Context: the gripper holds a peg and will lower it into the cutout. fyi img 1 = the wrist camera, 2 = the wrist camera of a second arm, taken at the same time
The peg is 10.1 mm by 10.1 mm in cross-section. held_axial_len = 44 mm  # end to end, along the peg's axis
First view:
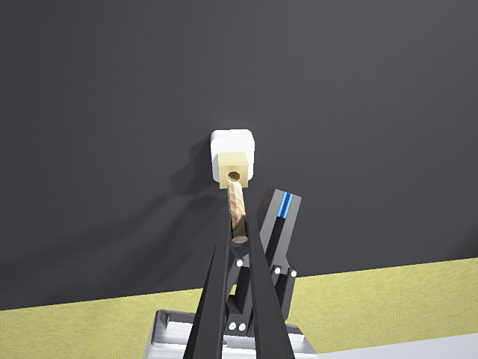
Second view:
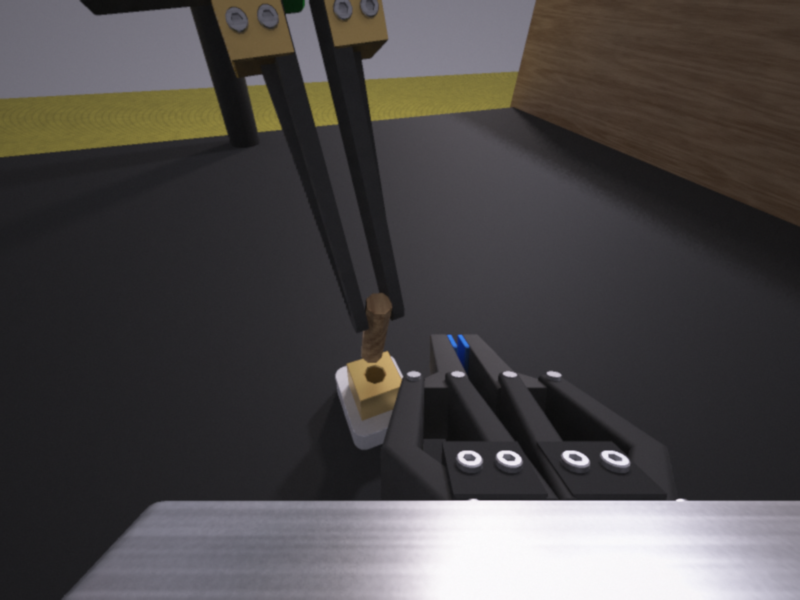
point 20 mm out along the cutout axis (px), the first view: [235, 192]
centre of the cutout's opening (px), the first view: [233, 177]
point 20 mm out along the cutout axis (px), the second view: [374, 350]
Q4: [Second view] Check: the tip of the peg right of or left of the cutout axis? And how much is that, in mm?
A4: left, 1.6 mm
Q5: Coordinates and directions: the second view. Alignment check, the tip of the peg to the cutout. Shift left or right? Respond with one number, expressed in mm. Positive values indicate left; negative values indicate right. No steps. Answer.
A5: -1.6
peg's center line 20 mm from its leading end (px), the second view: [374, 333]
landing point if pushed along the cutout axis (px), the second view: [372, 370]
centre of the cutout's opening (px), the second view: [375, 374]
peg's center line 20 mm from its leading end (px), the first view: [236, 207]
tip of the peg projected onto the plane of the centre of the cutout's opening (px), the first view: [232, 174]
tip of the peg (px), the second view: [371, 354]
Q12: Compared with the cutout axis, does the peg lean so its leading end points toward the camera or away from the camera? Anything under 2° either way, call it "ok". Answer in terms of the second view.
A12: away
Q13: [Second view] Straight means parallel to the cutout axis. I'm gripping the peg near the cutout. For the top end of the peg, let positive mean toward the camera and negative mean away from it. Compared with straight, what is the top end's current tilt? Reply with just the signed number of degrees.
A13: 10
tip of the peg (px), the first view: [234, 185]
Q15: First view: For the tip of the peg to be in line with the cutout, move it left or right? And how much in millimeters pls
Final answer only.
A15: right, 0.5 mm
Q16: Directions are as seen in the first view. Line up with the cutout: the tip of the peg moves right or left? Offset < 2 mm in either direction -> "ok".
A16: ok
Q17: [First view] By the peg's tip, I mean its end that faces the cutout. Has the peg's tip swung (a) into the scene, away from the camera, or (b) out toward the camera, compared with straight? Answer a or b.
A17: b
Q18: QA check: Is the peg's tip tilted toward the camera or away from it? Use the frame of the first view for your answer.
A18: The tip is tilted 11° toward the camera.
